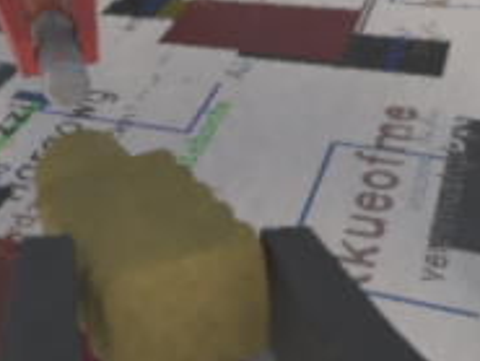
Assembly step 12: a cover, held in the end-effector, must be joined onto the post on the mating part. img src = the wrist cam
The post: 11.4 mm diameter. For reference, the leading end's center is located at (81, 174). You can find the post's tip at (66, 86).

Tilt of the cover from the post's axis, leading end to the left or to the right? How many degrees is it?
left, 11 deg

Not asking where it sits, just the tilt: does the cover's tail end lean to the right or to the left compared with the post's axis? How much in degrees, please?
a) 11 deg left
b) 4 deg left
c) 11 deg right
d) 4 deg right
c

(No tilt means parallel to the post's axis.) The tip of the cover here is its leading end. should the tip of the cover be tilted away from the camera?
yes

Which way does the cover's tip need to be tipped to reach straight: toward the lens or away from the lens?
Away from the lens, by 4°.

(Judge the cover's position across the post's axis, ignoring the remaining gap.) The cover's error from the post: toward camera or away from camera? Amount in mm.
Away from camera, 7.7 mm.

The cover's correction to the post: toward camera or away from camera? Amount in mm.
Toward camera, 7.7 mm.

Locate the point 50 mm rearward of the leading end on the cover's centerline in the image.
(181, 306)

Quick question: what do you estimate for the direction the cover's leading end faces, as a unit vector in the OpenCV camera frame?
[-0.28, -0.31, 0.91]

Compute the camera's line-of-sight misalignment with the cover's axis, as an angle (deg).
28 deg

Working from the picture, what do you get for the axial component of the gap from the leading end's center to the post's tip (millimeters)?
34.8 mm

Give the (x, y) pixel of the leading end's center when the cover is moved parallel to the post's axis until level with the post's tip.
(67, 119)

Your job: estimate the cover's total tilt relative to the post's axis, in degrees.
11 deg
